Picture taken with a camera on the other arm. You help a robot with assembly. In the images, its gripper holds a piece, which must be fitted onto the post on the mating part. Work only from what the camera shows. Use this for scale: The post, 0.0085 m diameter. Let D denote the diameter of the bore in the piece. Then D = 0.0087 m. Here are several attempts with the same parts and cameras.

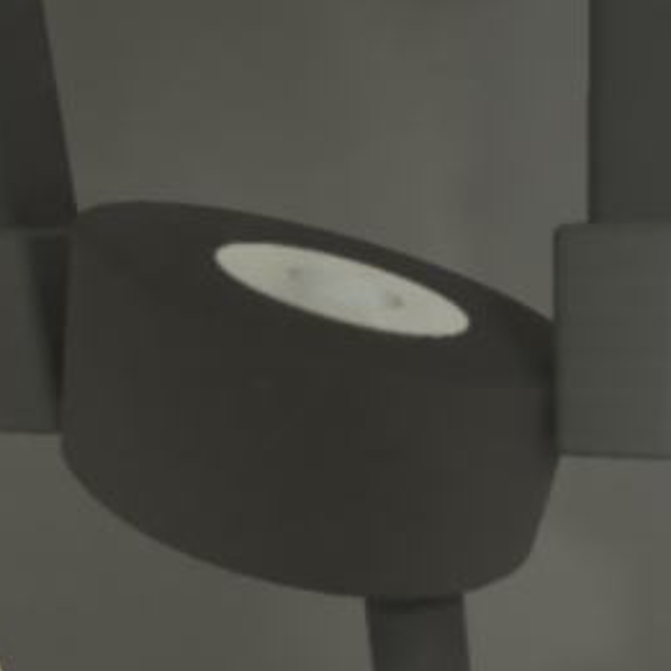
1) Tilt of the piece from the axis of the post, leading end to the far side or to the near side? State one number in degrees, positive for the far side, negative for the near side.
10.6
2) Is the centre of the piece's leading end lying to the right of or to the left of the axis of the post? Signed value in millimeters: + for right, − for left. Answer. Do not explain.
-7.5
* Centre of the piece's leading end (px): (309, 488)

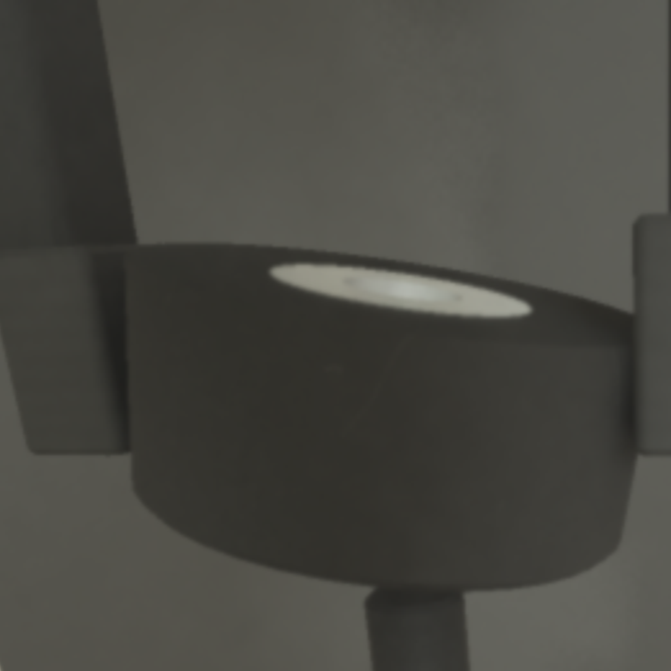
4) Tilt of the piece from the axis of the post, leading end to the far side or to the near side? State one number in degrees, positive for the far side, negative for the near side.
4.0
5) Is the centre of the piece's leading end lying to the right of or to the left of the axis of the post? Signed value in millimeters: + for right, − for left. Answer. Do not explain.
-1.6
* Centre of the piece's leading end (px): (384, 506)
